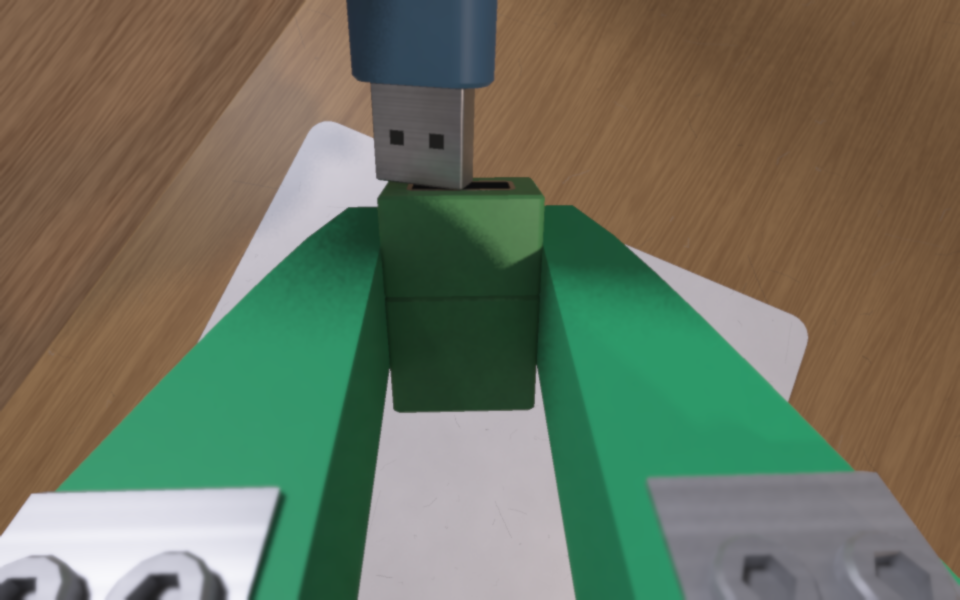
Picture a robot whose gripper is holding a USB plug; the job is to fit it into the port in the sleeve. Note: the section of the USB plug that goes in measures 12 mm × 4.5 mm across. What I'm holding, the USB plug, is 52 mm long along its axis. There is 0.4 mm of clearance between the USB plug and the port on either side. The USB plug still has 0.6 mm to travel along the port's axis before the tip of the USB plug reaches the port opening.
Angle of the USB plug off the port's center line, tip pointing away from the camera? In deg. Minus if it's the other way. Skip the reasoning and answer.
+5
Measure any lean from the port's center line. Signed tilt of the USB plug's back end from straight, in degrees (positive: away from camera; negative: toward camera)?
-5°
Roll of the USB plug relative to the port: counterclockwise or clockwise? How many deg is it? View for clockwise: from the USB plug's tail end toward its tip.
clockwise, 20°
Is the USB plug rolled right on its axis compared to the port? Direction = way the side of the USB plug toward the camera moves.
no
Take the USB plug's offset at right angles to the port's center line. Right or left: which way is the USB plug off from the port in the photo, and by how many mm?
Left, 4.8 mm
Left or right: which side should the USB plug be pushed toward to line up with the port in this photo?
right
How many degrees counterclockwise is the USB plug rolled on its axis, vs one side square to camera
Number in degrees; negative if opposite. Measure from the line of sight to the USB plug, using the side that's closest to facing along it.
-23
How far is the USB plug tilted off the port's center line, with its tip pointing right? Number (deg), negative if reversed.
-1
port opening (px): (461,185)
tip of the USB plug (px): (424,181)
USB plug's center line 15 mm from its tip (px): (422,55)
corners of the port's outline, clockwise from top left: (414,182), (507,181), (511,189), (410,190)
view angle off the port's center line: 79°
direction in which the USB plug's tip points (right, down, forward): [-0.03, 0.88, 0.47]
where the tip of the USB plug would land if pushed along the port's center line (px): (424,185)
